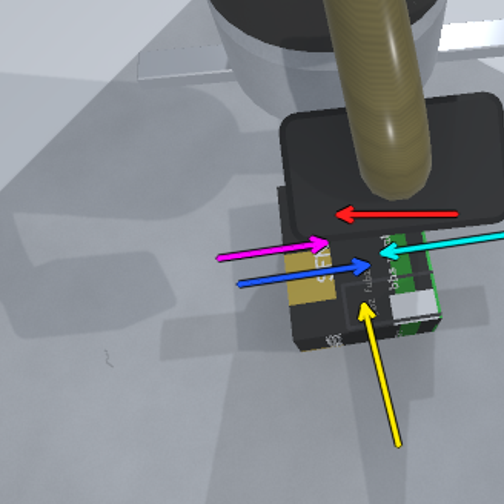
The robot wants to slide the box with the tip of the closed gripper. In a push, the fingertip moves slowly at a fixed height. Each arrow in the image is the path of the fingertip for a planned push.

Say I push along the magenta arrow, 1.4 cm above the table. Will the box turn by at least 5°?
Yes
